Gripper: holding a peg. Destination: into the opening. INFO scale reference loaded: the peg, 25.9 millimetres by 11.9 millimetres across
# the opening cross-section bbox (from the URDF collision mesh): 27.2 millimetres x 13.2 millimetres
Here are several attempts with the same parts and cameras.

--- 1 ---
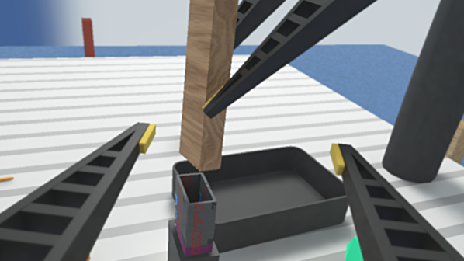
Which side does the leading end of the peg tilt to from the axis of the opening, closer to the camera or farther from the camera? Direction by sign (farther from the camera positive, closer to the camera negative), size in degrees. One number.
-9
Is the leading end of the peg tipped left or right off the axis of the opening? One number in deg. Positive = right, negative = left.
-1
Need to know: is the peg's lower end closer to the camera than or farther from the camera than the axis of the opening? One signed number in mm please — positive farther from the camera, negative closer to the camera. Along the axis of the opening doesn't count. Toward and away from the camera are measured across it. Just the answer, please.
-3.6
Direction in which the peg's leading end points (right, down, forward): [-0.10, 0.94, 0.34]
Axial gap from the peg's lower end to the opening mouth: 18.7 mm

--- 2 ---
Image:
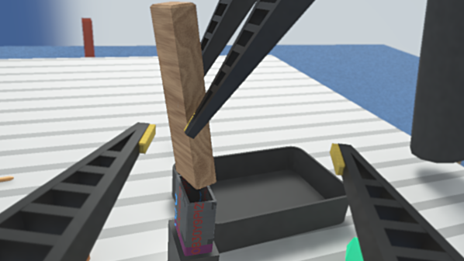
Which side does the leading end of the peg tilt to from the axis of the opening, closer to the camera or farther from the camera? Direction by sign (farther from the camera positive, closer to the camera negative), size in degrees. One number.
-4
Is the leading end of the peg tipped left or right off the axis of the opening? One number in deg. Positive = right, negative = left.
+10
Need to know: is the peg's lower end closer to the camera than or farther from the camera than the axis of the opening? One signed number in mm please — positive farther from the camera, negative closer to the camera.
+0.2
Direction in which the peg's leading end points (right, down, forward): [0.10, 0.89, 0.44]
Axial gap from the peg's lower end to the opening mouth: 6.1 mm

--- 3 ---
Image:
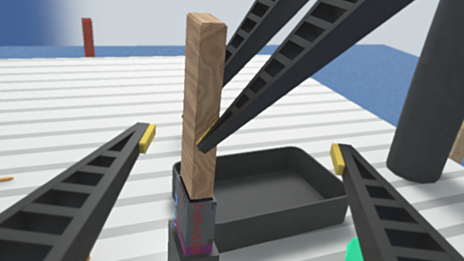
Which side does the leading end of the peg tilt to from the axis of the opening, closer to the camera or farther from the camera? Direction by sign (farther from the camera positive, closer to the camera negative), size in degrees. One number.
0
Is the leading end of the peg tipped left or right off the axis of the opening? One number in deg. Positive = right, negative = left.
0
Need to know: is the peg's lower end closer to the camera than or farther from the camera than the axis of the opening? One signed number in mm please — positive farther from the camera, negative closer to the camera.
0.0
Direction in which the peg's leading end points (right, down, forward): [-0.08, 0.87, 0.49]
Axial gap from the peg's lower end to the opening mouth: 0.6 mm
